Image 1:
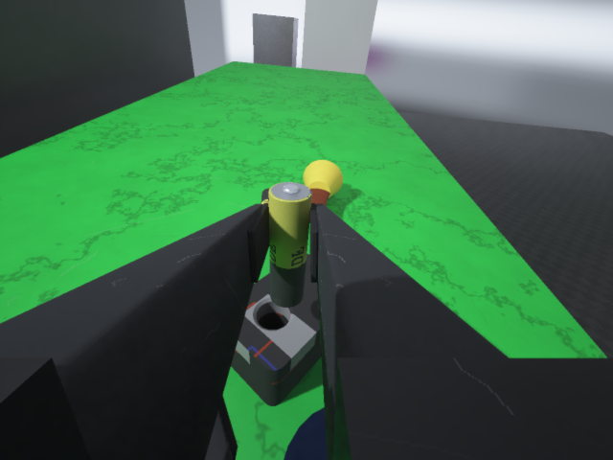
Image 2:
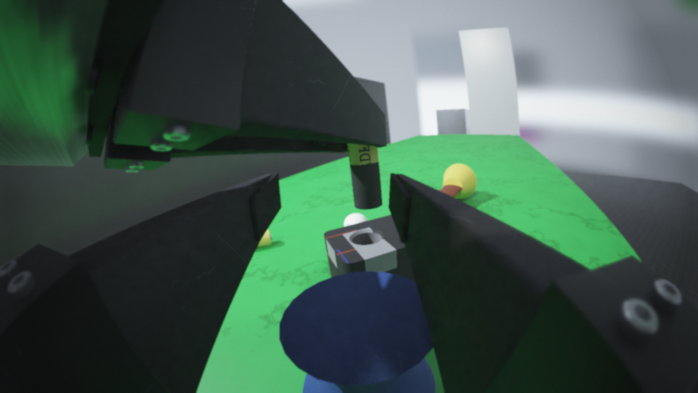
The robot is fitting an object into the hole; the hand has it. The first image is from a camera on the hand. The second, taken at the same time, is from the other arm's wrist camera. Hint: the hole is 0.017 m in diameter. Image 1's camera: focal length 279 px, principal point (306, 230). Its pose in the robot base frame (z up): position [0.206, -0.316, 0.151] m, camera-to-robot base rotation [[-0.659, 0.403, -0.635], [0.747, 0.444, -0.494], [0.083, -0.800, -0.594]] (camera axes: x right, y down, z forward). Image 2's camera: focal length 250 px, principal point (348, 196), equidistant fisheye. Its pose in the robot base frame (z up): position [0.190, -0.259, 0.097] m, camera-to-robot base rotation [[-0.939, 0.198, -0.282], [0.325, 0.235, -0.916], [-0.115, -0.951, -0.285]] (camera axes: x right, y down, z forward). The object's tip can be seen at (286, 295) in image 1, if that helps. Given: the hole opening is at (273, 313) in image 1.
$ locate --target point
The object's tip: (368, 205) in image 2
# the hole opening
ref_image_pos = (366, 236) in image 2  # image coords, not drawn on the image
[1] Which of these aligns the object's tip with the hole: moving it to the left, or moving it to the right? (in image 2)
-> left
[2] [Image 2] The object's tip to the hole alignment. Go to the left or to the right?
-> left
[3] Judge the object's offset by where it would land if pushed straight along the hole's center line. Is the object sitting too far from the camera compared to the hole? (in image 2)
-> No
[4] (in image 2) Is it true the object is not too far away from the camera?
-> Yes
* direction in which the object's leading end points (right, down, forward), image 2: [0.11, 0.96, 0.25]
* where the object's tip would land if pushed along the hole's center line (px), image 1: (285, 324)
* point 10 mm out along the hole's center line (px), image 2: (365, 220)
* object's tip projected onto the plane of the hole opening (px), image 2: (372, 242)
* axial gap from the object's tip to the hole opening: 21 mm
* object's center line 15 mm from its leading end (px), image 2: (365, 176)
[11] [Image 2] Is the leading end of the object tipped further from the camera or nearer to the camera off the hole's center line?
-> nearer
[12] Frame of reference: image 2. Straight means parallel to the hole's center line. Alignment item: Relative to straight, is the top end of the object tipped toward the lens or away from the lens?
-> The top end is tipped 2.2° away from the lens.
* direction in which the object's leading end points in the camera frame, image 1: [-0.07, 0.82, 0.57]
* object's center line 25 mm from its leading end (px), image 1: (288, 249)
